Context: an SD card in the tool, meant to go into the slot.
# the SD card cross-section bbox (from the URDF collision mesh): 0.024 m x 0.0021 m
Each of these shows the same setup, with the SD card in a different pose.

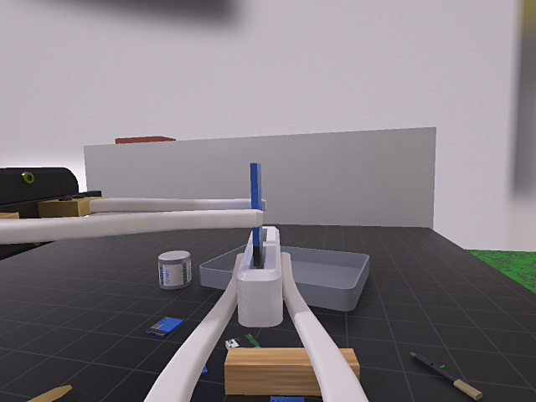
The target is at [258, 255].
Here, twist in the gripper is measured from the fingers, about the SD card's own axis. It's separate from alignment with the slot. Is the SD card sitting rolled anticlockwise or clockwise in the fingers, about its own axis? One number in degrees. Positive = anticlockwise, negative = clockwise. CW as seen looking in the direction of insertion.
0

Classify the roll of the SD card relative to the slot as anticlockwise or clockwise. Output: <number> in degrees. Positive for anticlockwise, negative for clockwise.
0

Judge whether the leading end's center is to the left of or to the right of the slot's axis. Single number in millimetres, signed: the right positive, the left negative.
0.0

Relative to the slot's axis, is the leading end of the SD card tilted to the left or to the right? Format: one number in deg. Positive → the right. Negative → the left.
0

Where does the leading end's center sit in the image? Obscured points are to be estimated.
[258, 254]

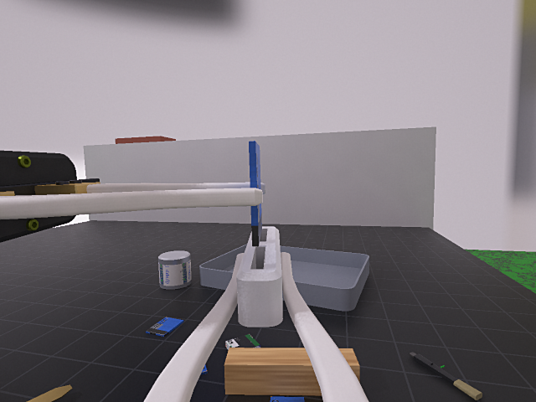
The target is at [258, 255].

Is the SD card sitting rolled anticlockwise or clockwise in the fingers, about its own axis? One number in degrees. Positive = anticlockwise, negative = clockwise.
0

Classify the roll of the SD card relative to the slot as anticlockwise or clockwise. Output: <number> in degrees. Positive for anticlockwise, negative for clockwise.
0

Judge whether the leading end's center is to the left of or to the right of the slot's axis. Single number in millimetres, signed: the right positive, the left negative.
-0.2

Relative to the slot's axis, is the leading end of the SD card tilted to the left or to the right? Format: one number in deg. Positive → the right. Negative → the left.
0

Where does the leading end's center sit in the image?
[257, 237]

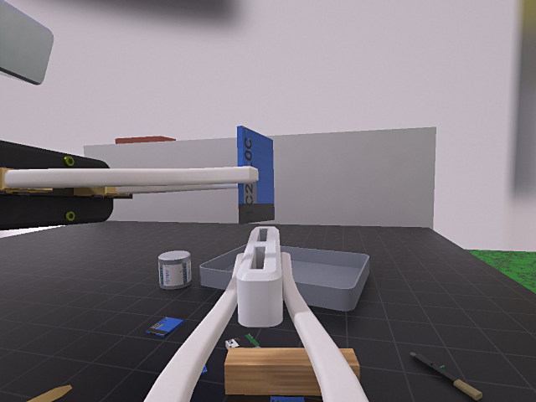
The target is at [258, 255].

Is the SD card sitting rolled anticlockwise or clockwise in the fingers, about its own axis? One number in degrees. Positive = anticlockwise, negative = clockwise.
-16

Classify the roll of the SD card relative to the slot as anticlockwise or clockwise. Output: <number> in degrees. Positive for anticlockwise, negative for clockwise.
-24

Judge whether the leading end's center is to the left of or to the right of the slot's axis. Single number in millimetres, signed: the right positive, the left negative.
0.2

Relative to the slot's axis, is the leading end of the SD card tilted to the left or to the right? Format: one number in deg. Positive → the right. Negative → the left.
-1

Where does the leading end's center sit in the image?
[258, 221]

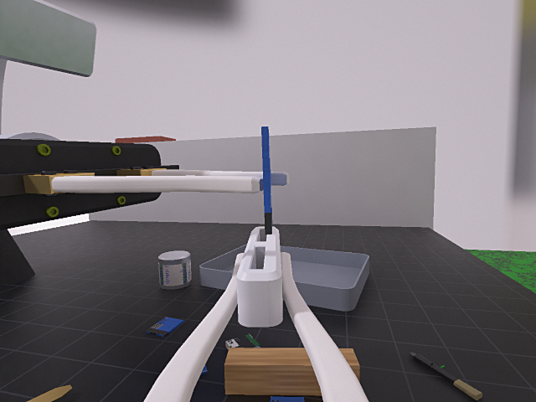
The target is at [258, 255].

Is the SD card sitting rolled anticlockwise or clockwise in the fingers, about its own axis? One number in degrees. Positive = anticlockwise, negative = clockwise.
23

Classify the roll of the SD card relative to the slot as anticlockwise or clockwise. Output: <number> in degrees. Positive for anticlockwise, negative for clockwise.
0

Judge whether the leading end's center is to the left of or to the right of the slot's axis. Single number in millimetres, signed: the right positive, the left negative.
3.8

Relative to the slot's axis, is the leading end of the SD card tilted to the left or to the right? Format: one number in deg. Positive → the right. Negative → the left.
0

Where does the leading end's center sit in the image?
[269, 228]

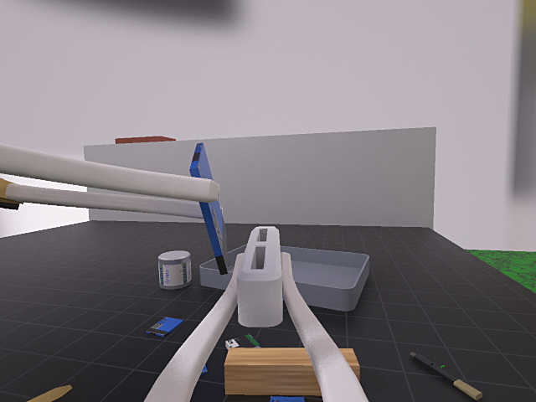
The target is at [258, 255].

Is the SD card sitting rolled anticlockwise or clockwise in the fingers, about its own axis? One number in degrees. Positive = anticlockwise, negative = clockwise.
-7

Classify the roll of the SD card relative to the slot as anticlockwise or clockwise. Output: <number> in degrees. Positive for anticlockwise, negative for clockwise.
8

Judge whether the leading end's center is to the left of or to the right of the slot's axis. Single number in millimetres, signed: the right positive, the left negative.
-11.5

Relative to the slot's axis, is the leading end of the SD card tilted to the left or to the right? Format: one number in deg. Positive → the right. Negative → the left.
10

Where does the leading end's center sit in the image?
[223, 250]

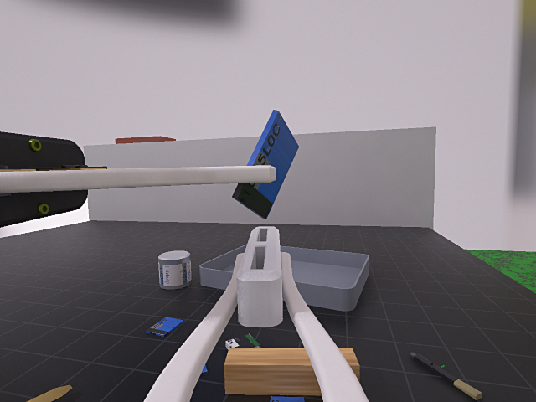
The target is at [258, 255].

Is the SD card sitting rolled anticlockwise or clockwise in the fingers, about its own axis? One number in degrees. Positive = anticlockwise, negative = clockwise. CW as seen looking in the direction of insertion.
-30

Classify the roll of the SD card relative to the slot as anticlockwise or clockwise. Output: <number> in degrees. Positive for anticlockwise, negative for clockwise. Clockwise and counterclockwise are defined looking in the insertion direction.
-26

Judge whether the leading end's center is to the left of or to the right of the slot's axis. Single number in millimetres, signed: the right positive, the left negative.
-2.4

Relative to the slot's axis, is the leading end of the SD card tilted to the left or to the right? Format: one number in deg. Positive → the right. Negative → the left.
-26

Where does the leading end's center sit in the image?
[250, 209]

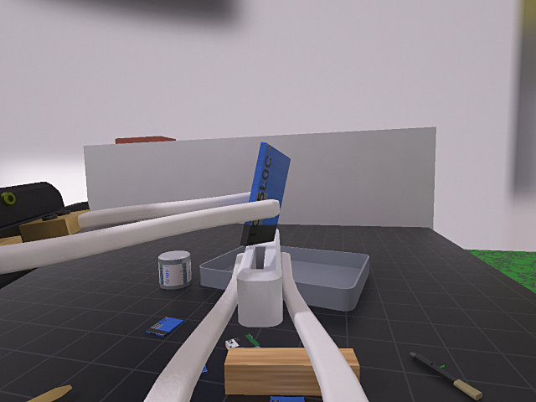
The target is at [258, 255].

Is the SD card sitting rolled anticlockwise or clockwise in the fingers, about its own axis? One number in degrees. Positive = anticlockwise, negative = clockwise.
-28

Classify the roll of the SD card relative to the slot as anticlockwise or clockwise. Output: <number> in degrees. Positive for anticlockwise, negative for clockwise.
-21

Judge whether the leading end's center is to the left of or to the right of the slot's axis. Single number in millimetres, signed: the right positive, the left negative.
0.1

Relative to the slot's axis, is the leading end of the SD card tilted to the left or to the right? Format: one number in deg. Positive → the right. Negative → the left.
-13

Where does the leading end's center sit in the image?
[258, 243]
